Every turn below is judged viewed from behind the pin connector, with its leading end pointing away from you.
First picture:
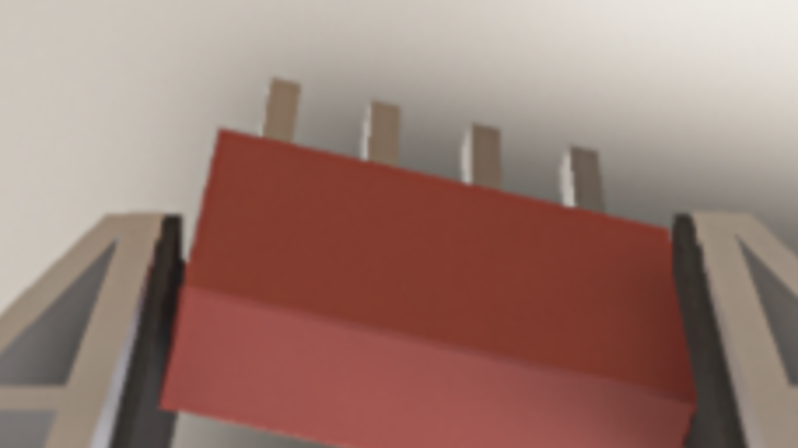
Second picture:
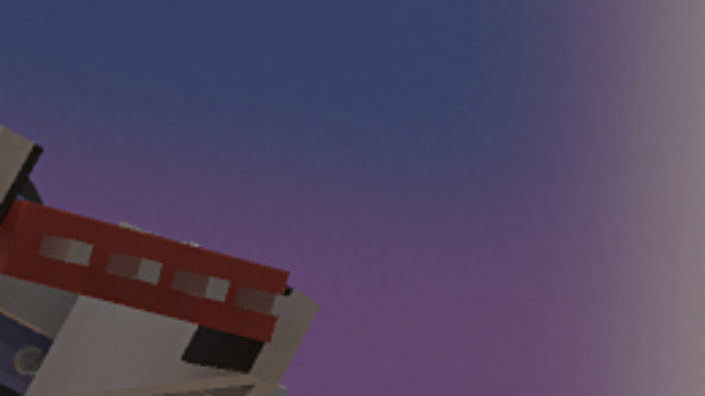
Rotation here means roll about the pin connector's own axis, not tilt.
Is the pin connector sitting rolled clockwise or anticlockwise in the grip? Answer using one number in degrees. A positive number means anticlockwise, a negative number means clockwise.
-14

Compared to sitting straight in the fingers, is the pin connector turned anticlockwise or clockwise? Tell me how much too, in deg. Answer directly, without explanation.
14° clockwise
